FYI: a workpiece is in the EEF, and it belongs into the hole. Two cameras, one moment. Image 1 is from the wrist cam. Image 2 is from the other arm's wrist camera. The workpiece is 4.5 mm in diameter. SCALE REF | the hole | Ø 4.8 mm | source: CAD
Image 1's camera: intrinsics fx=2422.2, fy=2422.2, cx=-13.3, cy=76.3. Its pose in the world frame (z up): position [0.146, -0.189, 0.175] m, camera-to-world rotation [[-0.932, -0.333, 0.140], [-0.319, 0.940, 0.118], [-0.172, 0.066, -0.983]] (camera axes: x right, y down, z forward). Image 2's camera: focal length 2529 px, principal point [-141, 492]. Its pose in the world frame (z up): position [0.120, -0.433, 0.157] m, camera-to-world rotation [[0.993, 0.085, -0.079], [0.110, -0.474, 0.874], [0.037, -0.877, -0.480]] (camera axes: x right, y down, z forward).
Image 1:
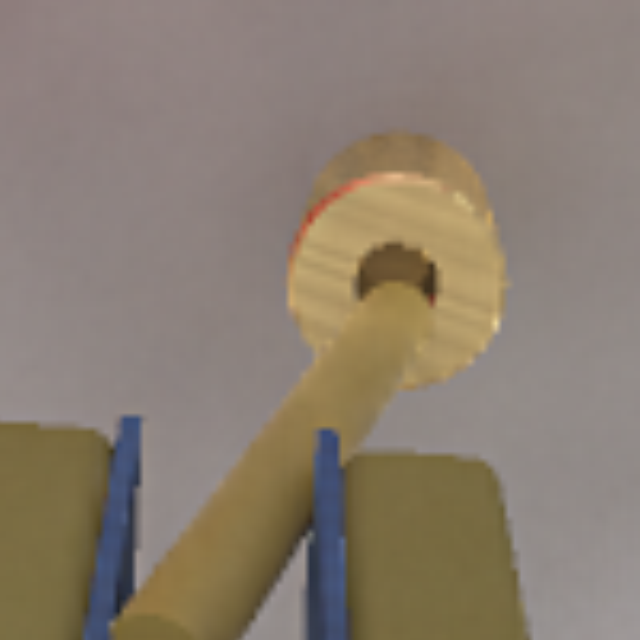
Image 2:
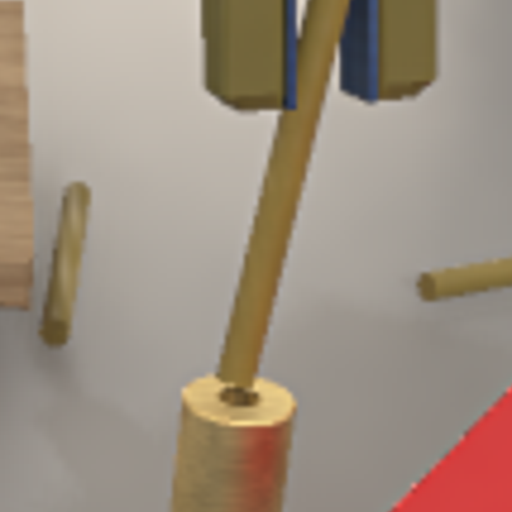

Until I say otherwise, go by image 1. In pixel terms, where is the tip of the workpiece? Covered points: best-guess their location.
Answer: [395, 319]
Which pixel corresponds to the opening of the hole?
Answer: [396, 283]
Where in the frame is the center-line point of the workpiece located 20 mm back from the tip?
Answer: [328, 414]
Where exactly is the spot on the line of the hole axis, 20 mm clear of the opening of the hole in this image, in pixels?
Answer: [393, 341]
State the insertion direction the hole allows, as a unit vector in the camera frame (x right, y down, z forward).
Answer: [0.17, -0.07, 0.98]
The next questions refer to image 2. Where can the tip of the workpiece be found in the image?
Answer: [235, 380]
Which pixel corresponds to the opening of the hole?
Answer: [239, 397]
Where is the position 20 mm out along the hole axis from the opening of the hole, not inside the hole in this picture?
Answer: [259, 236]
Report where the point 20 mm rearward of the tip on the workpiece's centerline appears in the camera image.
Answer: [275, 215]
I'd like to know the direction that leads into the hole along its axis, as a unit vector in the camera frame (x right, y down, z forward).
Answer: [-0.04, 0.88, 0.48]
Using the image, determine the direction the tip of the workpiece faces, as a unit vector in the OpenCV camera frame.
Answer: [-0.17, 0.92, 0.36]
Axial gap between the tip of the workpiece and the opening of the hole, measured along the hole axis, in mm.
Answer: 1.2 mm
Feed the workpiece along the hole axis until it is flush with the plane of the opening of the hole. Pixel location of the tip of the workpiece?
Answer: [233, 390]
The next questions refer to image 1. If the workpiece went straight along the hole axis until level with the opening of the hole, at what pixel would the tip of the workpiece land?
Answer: [395, 315]
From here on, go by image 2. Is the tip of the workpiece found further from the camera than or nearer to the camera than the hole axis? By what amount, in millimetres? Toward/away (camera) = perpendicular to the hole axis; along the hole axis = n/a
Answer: 1.8 mm further
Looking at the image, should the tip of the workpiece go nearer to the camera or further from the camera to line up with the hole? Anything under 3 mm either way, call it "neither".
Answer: neither
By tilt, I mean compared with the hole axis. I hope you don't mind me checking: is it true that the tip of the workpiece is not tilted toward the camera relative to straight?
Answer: No
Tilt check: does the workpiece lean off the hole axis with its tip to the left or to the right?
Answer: left
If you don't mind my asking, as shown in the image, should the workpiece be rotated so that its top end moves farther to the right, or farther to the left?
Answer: Its top end should move 6.5° farther to the left.
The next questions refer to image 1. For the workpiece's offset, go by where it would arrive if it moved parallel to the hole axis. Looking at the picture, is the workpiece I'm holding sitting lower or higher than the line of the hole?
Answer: lower
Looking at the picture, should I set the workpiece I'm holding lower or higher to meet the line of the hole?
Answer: higher
